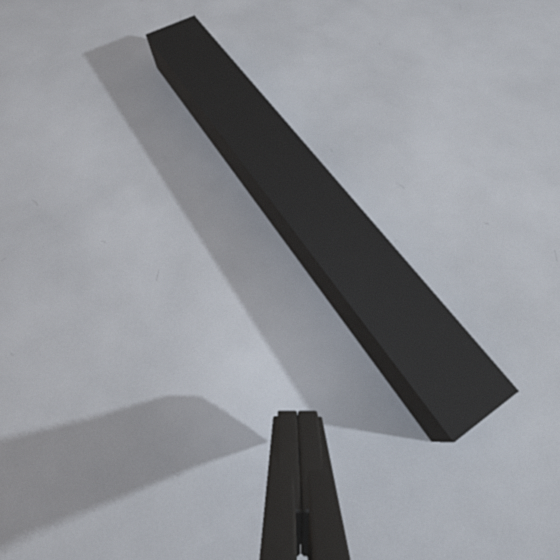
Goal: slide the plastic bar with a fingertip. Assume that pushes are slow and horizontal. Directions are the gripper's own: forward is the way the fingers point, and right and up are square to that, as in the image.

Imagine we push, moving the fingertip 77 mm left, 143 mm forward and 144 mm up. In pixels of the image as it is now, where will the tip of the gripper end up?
[161, 51]

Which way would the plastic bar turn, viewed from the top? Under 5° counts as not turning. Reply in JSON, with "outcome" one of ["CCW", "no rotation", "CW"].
{"outcome": "no rotation"}
